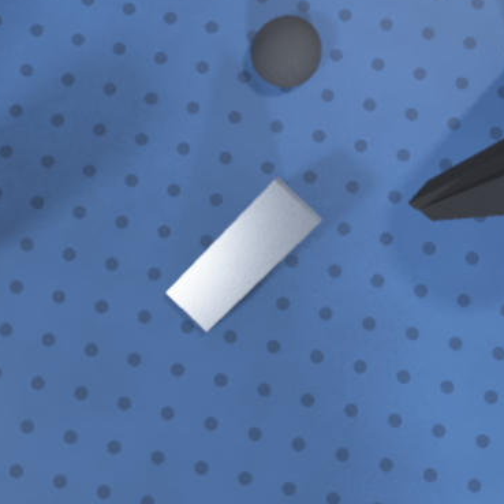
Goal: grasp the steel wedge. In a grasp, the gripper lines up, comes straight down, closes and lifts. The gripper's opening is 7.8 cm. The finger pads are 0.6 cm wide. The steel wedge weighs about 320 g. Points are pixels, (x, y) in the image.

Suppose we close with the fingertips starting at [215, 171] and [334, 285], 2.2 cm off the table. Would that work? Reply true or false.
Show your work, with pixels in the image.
Way in: clear.
The fingers overlap it by 1.1 cm from their tips.
Width at the pads: 2.7 cm
Once gripped, the pads press on it head-on.
Weight: about 320 g
Center of mass: [252, 245], 1.1 cm horizontally from the middle of where it's gripped
The pads can hold that.
Answer: true
